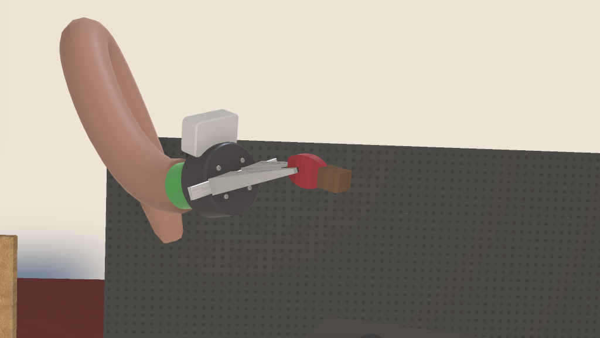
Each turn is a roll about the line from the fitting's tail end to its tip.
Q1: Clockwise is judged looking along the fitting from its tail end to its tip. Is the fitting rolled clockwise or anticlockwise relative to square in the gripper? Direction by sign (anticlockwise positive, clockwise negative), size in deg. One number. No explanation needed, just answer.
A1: 6
